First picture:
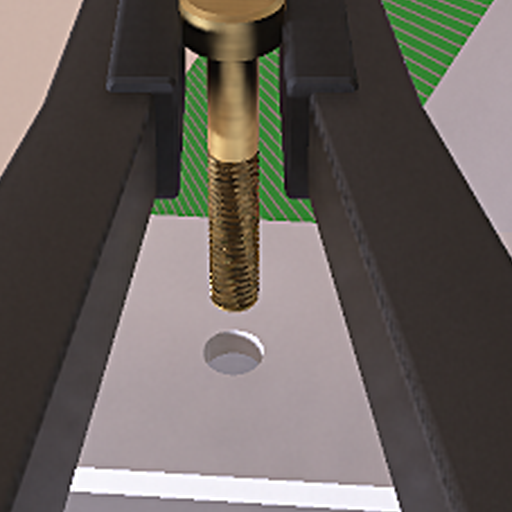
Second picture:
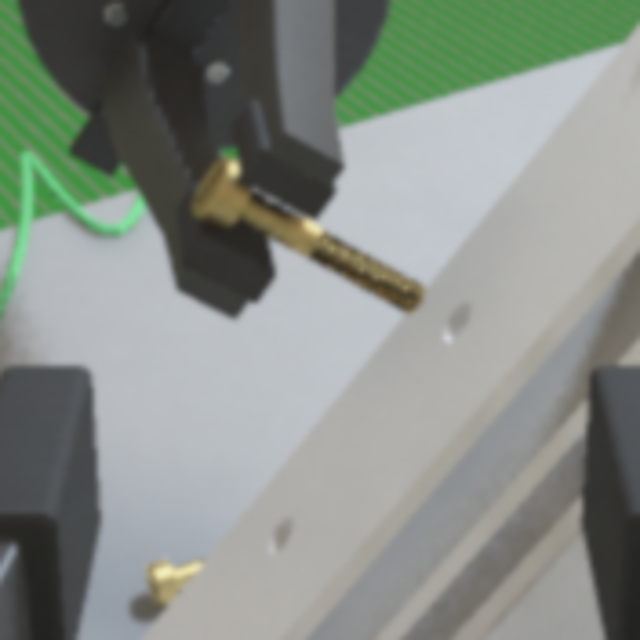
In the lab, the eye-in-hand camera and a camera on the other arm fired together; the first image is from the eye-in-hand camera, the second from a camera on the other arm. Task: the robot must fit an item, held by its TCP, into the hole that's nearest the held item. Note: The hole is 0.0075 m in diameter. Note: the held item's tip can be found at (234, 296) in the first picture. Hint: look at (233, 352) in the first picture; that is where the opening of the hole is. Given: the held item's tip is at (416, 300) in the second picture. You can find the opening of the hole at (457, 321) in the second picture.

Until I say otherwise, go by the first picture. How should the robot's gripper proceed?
It's lined up and straight, so push it straight in.
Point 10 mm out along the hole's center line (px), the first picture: (233, 288)
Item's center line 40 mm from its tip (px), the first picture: (232, 7)
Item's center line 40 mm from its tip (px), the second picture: (220, 191)
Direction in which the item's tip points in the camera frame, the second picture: [0.82, 0.46, 0.34]
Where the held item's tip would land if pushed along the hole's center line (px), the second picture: (457, 322)
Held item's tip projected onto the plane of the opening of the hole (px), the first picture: (234, 352)
